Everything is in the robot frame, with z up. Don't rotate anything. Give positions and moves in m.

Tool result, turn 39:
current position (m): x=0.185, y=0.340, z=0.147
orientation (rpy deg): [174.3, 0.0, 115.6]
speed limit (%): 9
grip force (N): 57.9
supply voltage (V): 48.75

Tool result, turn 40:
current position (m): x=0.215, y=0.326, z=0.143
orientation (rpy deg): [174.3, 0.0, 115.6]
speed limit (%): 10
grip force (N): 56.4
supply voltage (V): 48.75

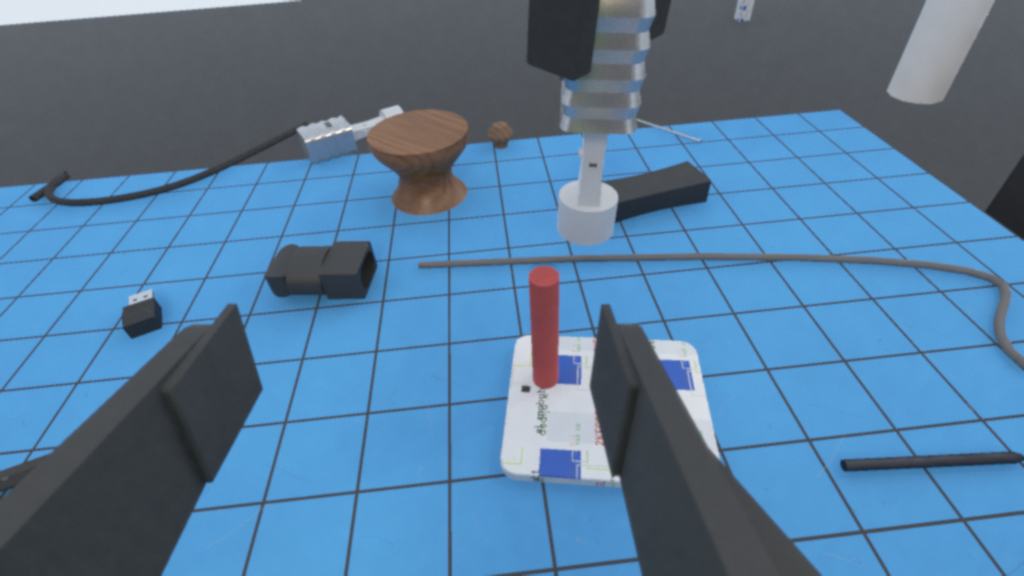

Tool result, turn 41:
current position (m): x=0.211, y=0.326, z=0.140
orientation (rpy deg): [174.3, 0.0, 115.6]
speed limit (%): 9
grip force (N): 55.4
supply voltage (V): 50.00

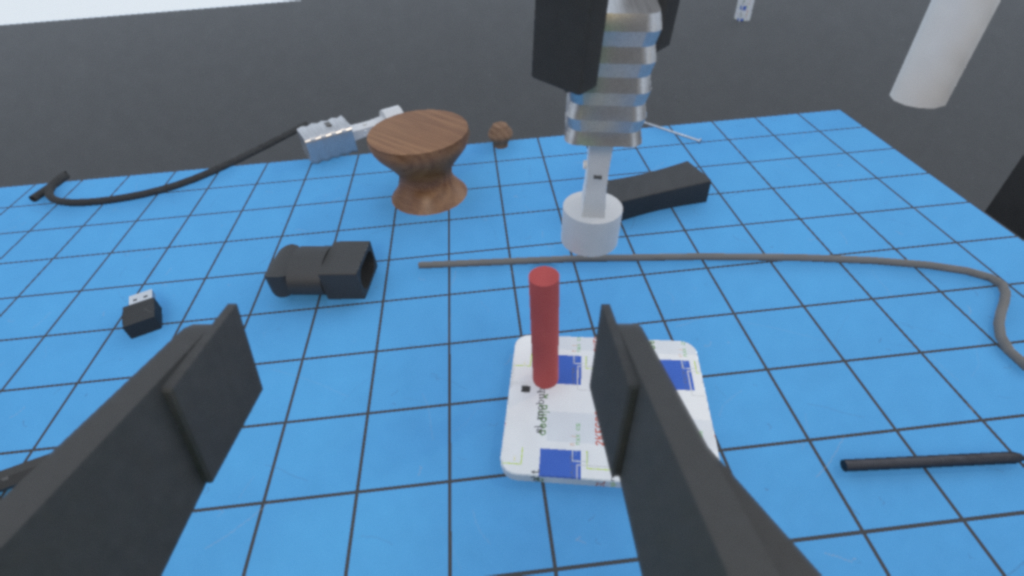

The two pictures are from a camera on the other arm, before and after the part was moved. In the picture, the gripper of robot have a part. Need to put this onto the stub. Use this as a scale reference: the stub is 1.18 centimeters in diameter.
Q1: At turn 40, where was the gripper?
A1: x=0.215, y=0.326, z=0.143

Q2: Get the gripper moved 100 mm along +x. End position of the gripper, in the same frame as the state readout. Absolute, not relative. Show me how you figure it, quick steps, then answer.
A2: Now at x=0.211, y=0.326, z=0.140
Move by x=0.100, y=0.000, z=0.000
x: 0.211 + 0.100 = 0.311
y: 0.326 + 0.000 = 0.326
z: 0.140 + 0.000 = 0.140
So: x=0.311, y=0.326, z=0.140
